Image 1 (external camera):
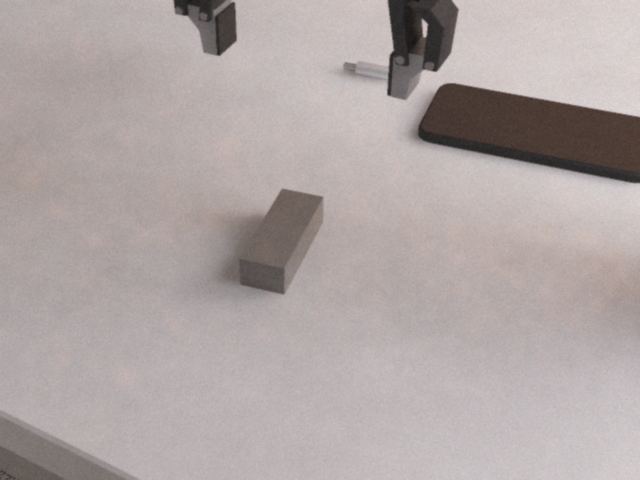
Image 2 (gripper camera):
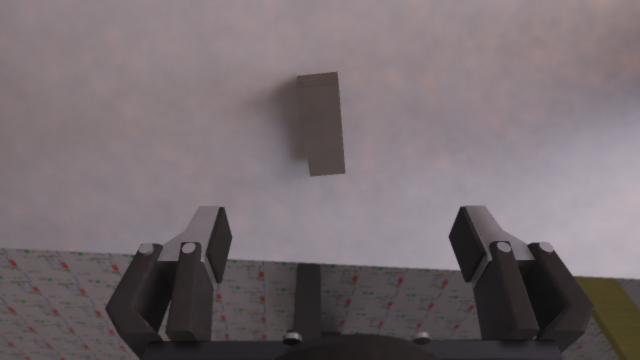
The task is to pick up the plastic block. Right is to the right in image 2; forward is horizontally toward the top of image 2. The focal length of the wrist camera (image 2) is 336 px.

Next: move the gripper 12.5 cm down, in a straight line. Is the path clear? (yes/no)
no

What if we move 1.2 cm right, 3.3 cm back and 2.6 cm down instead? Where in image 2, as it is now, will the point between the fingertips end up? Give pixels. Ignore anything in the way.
(357, 227)

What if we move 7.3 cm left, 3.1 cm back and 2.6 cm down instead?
(204, 224)

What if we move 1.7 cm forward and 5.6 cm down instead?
(337, 119)

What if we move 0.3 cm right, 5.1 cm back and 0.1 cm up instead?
(343, 287)

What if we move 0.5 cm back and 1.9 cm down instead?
(338, 198)

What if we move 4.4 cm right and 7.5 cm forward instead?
(508, 46)

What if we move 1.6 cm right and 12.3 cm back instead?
(357, 343)

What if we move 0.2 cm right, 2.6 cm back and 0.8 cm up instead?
(344, 273)
